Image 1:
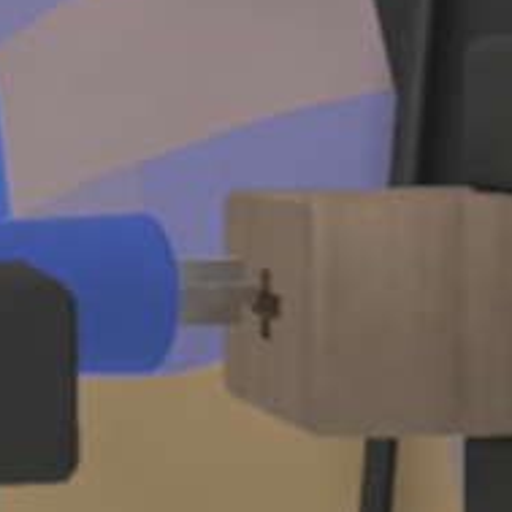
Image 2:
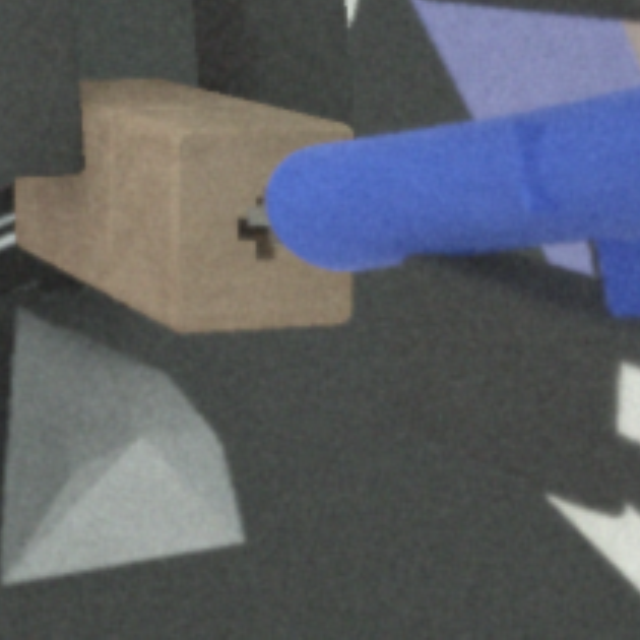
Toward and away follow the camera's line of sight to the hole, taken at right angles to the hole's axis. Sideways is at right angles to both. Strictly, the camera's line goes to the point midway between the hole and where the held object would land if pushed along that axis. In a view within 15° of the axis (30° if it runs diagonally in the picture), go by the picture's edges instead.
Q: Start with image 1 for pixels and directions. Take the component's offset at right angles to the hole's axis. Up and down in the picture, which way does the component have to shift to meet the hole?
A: Down

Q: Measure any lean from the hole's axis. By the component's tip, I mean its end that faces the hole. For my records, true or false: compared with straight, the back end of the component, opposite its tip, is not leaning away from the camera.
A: True

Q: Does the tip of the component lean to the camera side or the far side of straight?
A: It leans to the far side, by 17°.

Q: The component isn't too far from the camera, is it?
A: No, it isn't.
